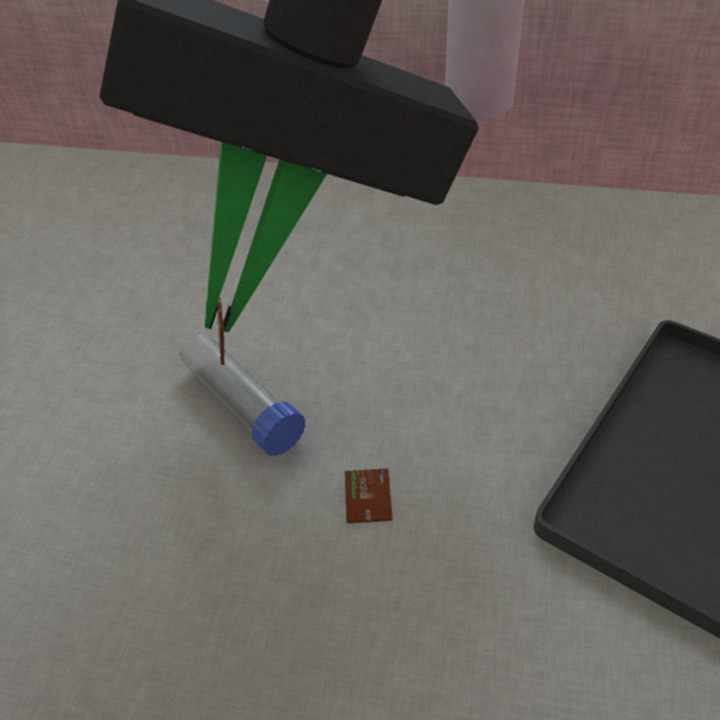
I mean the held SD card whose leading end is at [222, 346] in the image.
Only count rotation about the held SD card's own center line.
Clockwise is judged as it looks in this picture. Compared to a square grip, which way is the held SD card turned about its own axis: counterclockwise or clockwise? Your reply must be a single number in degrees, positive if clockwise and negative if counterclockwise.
-16
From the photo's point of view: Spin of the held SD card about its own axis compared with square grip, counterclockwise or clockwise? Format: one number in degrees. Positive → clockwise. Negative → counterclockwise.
-16
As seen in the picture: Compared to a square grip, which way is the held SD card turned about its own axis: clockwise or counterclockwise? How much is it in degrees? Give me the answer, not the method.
Counterclockwise, 16 degrees
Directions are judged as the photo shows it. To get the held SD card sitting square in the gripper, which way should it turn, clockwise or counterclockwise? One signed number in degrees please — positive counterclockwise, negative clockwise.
-16
